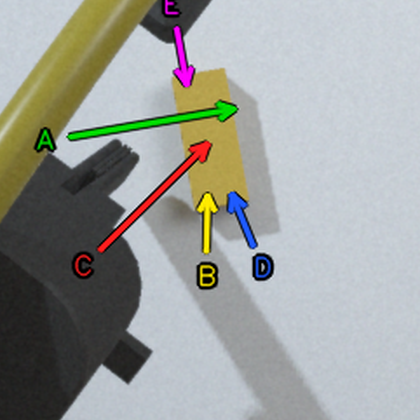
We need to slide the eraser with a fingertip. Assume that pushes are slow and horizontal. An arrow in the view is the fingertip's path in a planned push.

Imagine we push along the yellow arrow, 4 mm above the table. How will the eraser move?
It slides along with almost no turn.
